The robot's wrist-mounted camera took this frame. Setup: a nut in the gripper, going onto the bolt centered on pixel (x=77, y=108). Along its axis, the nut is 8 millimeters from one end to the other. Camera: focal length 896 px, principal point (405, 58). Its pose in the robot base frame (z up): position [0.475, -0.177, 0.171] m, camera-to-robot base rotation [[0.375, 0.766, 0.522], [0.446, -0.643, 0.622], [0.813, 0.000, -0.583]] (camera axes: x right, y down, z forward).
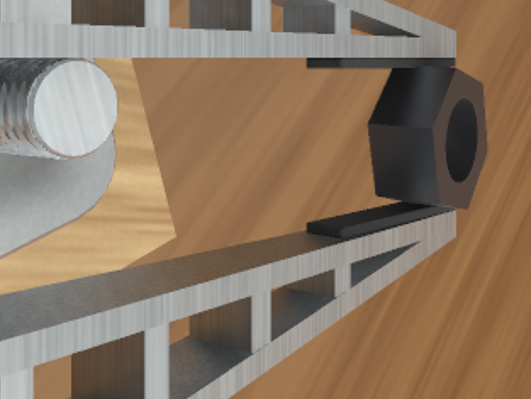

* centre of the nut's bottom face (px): (399, 135)
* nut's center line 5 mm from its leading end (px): (435, 138)
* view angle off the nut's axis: 64.1 degrees
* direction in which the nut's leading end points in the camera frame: [-0.90, -0.04, 0.43]
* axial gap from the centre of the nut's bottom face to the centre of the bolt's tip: 9.2 mm
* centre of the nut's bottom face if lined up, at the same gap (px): (139, 111)
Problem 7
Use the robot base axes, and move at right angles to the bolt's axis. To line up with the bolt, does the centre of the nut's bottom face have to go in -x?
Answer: yes
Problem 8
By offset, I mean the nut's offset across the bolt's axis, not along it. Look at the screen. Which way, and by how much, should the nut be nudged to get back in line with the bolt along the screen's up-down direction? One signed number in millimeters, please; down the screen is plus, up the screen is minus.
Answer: -0.8 mm
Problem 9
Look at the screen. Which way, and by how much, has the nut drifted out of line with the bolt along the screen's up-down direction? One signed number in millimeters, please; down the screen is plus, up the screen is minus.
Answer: +0.8 mm
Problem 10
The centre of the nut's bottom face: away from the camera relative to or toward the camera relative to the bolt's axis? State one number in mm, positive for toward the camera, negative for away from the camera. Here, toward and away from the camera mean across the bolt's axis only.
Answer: -39.9
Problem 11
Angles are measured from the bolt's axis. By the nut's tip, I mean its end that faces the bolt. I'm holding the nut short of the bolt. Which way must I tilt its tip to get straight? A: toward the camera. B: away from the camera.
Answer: B
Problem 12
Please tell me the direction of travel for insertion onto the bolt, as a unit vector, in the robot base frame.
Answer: [0.00, 0.00, -1.00]
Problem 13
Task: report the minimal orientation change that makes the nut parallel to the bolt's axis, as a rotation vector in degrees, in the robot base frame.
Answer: [6, -8, 0]
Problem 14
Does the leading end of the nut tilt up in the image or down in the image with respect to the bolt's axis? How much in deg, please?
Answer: up, 1.2 degrees
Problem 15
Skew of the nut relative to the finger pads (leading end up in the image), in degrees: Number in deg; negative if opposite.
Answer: +2.2
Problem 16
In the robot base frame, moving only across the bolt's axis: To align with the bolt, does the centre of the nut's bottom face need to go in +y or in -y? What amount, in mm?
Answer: -y, 27.2 mm
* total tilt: 10.1 degrees
